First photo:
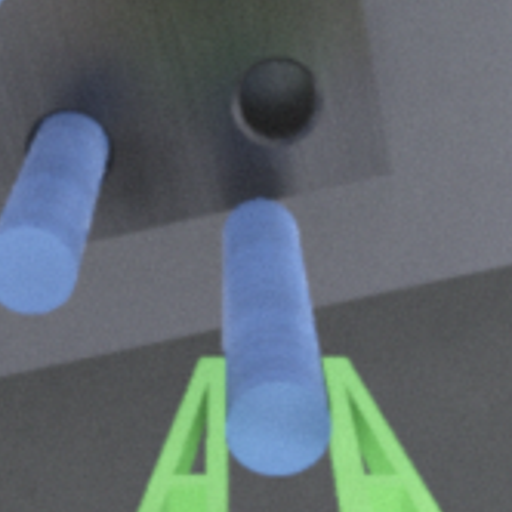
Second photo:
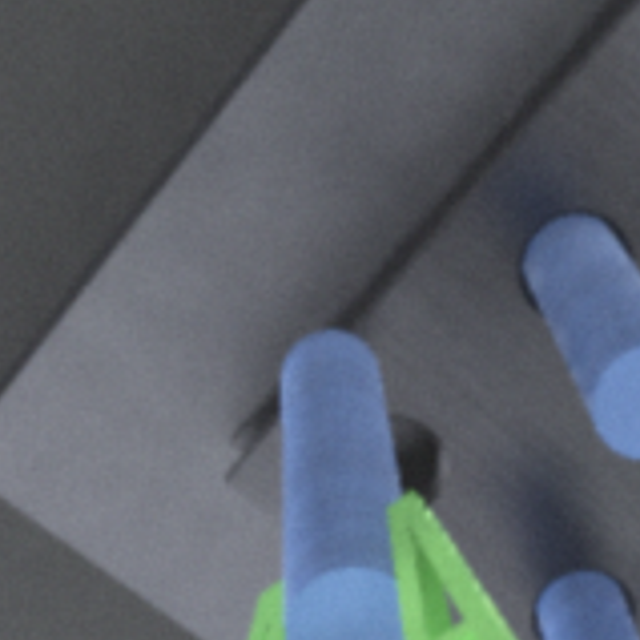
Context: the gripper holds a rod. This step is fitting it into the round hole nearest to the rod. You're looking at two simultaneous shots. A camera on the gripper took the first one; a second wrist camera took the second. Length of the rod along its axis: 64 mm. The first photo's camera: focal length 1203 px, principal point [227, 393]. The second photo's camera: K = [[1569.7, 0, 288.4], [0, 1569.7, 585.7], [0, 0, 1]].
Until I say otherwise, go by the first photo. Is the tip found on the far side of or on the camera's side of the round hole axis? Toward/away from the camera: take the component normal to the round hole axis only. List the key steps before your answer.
The first photo: tip at [260, 235], round hole at [277, 102]
The second photo: tip at [330, 377], round hole at [393, 467]
Let g be the gap along the axis, d the offset away from the first photo's camera, and s the offset to the right in the first photo
s ≈ -5.9 mm
In the first photo it looks 19.2 mm out along the axis: 0.26 g + 0.97 d + 0.06 s = 19.2
In the second photo it looks -11.7 mm out along the axis: 0.37 g - 0.73 d + 0.58 s = -11.7
Solving: g = 11.4 mm, d = 17.1 mm
Answer: far side
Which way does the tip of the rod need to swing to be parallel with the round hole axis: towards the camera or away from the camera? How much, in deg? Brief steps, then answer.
Tip at [260, 235]
50 mm back along its center line: [273, 373]
If it were straight, that would be at [276, 381]
The difference has a component of 9.2 px towards the camera
At about 7.37 px/mm, that's 9.2 / 7.37 = 1.2 mm
Its back end leans asin(1.2 / 50) = 1° that way, so its tip points away from the camera
Answer: towards, 1°
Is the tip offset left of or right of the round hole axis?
left
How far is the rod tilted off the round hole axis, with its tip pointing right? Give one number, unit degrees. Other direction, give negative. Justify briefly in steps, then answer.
Tip at [260, 235]
50 mm back along its center line: [273, 373]
If it were straight, that would be at [276, 381]
The difference has a component of 2.0 px left
At about 8.31 px/mm, that's 2.0 / 8.31 = 0.2 mm
Its back end leans asin(0.2 / 50) = 0° that way
Answer: 0
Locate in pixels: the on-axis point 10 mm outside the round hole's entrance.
[281, 119]
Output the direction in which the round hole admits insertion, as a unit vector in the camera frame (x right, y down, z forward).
[-0.02, -0.47, 0.88]
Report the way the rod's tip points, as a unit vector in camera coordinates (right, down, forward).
[-0.01, -0.45, 0.89]
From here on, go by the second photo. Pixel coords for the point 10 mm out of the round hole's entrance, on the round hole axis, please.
[397, 496]
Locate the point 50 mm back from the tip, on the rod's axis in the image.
[347, 556]
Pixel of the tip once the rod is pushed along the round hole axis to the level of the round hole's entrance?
[329, 349]
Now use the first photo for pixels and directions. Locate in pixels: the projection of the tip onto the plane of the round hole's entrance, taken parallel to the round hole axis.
[257, 211]
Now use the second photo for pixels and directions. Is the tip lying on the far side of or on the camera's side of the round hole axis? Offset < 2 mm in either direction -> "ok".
camera's side
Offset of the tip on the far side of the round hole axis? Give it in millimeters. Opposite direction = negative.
-16.8
